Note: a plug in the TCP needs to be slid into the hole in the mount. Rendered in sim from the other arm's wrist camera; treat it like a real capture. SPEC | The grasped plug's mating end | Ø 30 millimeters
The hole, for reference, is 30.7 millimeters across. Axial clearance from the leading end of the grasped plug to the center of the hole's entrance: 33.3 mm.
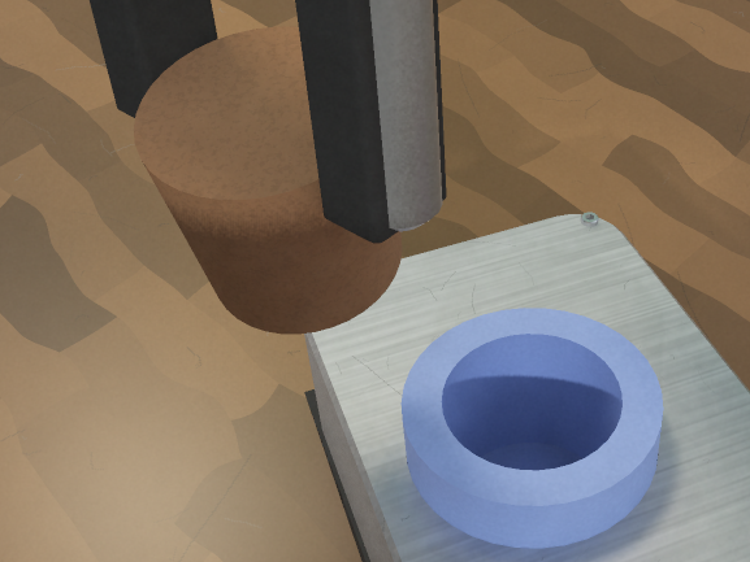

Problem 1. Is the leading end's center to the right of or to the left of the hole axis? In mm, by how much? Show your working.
Leading end at (307, 255), hole at (531, 397)
Gap along the axis ≈ 33.3 mm
Pushed straight in, it lands at (333, 405)
Its miss has a component of 198.5 px to the left
Scale that way ≈ 5.93 px/mm
Offset = 198.5 / 5.93 = 33.5 mm
Final answer: left, 33.5 mm
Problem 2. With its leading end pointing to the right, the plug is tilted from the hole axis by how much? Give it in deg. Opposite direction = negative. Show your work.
Leading end at (307, 255)
30 mm back along its center line: (260, 108)
If it were straight, that would be at (277, 82)
The difference has a component of 15.6 px to the left
At about 7.85 px/mm, that's 15.6 / 7.85 = 2.0 mm
Its back end leans asin(2.0 / 30) = 4° that way, so its leading end points to the right
Final answer: 4
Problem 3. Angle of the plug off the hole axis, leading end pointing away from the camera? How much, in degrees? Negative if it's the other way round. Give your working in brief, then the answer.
Leading end at (307, 255)
30 mm back along its center line: (260, 108)
If it were straight, that would be at (277, 82)
The difference has a component of 22.1 px nearer to the camera
At about 4.11 px/mm, that's 22.1 / 4.11 = 5.4 mm
Its back end leans asin(5.4 / 30) = 10° that way, so its leading end points further from the camera
Final answer: 10
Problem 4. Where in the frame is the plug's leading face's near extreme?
(308, 333)
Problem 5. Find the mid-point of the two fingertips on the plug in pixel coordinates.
(271, 150)
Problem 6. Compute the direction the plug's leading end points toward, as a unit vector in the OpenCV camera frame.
[0.06, 0.64, 0.76]
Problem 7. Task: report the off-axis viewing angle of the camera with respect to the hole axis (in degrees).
42°
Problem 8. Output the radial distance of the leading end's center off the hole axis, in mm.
33.6 mm
